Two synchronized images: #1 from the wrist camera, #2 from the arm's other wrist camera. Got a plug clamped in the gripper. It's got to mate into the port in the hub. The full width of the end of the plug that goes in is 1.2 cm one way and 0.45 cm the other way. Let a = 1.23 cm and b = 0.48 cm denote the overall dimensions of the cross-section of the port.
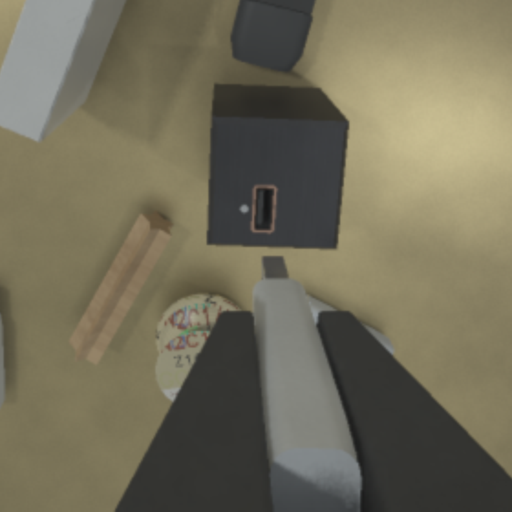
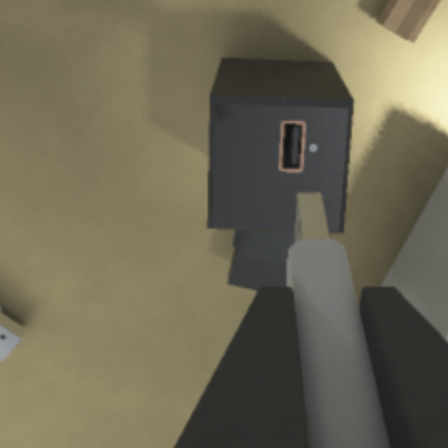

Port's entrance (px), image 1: (263, 209)
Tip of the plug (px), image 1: (272, 285)
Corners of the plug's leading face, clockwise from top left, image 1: (261, 255), (283, 255), (283, 315), (261, 314)
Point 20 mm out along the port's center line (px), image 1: (271, 252)
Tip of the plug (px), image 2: (307, 217)
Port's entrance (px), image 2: (292, 146)
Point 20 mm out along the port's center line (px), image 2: (298, 186)
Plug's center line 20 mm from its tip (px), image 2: (321, 313)
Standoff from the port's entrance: 31.7 mm
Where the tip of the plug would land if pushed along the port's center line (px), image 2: (296, 146)
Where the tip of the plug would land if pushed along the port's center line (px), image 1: (260, 208)
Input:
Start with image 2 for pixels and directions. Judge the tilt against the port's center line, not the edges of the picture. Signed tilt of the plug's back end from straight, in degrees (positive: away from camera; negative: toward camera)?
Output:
+10.8°
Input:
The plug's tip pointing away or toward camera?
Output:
toward
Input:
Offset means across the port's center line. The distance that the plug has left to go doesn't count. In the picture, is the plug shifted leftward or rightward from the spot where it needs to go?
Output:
It's shifted rightward.
